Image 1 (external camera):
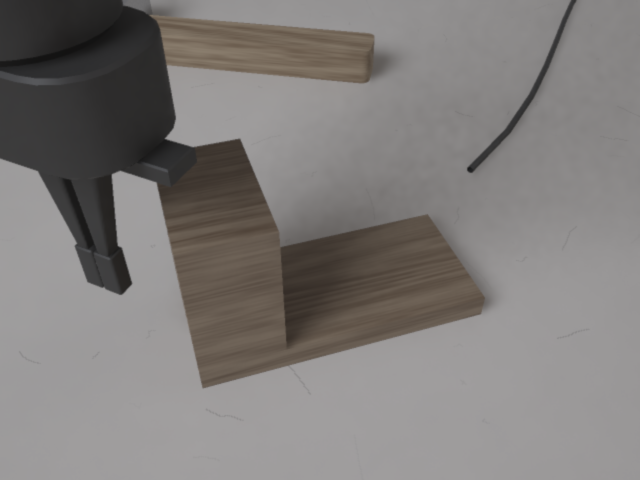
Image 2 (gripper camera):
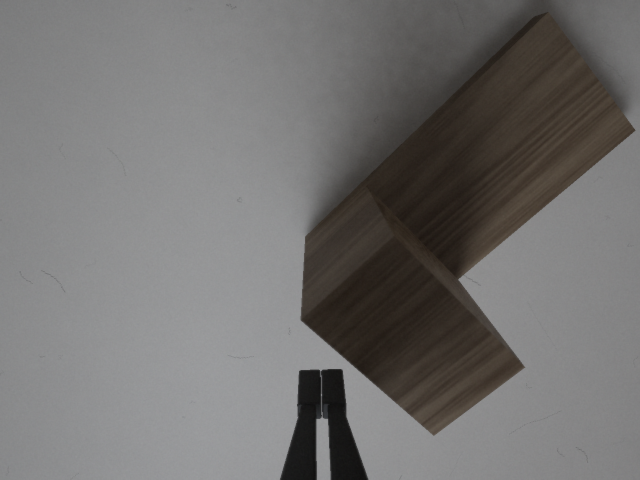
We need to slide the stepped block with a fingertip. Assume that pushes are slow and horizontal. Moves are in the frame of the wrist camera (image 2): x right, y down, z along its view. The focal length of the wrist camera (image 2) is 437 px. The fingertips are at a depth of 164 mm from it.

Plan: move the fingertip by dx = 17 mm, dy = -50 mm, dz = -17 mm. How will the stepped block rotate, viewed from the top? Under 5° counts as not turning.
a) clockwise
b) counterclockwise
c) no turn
a

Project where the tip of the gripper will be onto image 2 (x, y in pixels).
(372, 243)

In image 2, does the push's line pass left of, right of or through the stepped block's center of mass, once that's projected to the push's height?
Left of it
